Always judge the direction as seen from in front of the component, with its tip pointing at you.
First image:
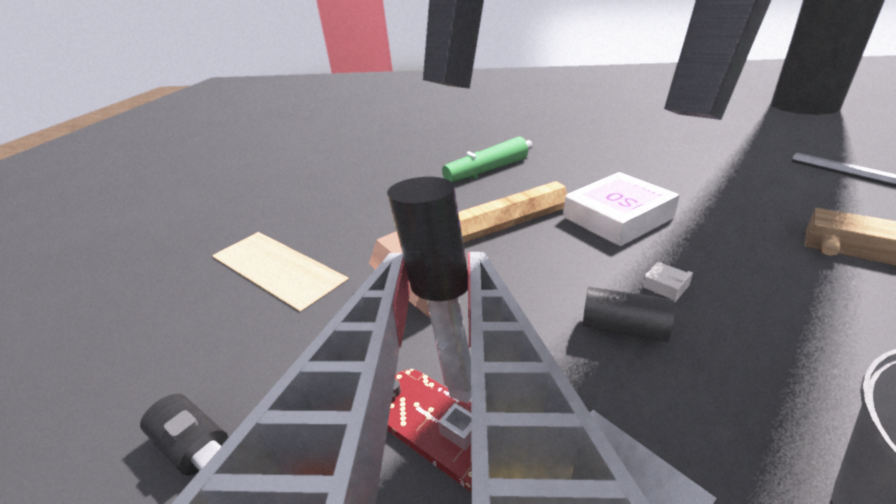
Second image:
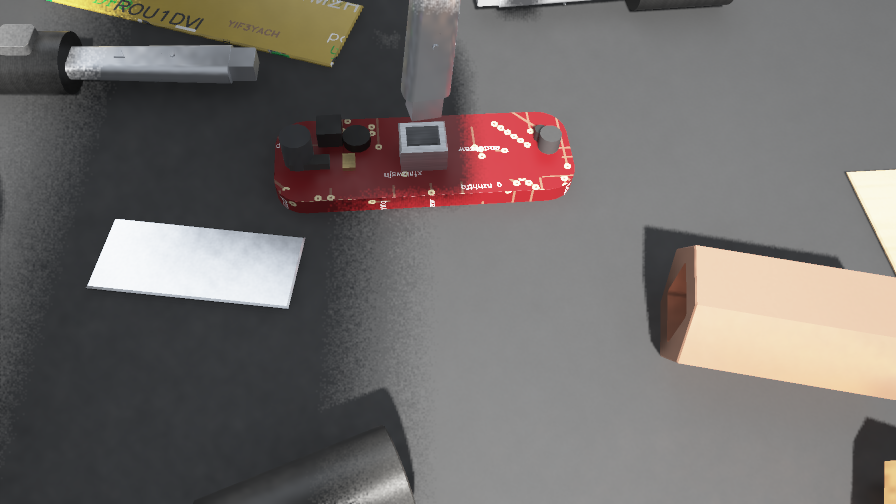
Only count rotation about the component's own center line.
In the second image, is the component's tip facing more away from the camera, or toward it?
away
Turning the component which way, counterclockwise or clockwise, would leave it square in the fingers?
clockwise
